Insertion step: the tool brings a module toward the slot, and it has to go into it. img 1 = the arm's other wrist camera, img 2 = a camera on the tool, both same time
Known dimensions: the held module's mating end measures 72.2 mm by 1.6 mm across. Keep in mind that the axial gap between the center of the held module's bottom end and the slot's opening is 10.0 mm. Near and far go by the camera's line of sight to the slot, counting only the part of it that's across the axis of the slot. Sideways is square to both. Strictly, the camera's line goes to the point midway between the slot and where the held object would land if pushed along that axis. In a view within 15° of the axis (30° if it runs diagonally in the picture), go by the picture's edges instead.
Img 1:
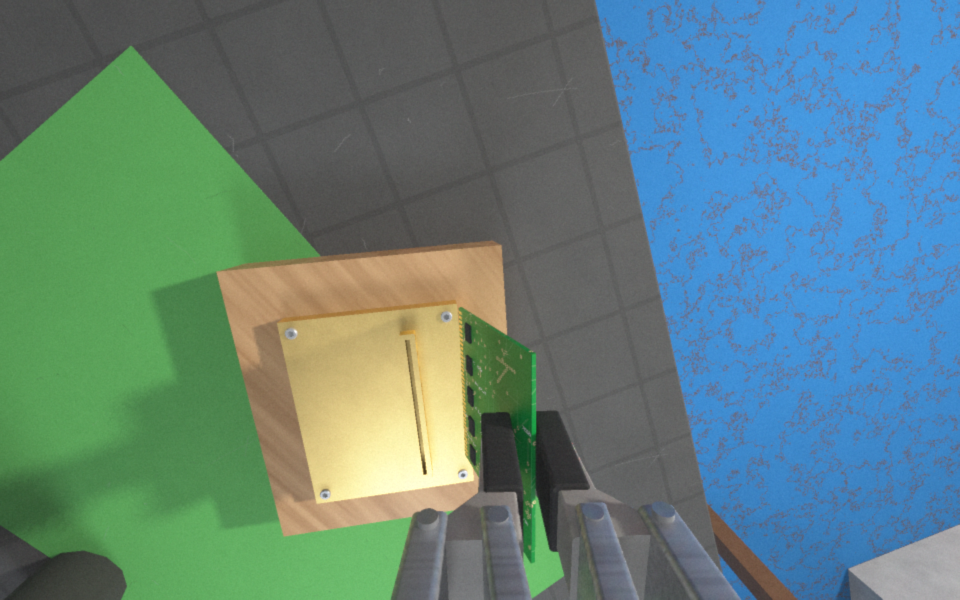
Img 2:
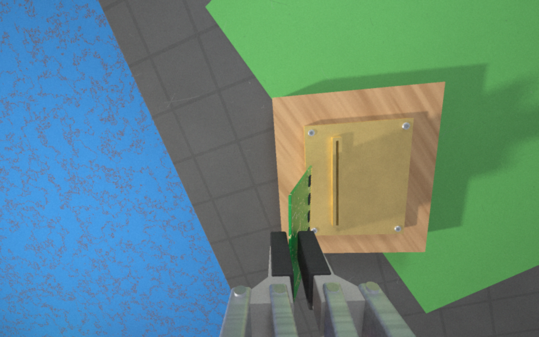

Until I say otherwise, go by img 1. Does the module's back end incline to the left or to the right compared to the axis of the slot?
Right
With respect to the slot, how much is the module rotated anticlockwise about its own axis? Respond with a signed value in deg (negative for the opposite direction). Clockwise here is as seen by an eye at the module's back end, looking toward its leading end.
-3
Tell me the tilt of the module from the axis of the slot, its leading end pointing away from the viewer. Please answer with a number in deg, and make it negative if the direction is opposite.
1
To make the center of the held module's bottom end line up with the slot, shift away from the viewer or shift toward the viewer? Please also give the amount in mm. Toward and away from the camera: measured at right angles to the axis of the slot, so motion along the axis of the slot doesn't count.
17 mm away
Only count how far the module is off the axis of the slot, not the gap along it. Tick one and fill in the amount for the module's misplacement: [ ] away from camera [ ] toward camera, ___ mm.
Toward camera, 17 mm
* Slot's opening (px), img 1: [416, 410]
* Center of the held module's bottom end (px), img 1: [463, 384]
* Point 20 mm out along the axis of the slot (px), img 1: [415, 433]
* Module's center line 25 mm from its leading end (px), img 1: [484, 408]
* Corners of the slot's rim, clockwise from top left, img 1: [405, 342], [409, 341], [427, 472], [422, 473]
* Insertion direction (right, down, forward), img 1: [-0.11, -0.24, 0.96]
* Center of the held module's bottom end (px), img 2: [310, 208]
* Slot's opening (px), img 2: [337, 185]
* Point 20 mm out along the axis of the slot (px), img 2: [343, 194]
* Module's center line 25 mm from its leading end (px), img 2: [304, 223]
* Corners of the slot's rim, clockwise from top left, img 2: [335, 142], [338, 141], [338, 224], [335, 224]
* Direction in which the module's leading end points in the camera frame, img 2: [0.35, -0.26, 0.90]
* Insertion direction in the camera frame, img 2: [0.10, -0.26, 0.96]
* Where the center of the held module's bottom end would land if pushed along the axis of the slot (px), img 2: [308, 204]
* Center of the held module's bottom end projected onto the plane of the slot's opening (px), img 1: [461, 375]
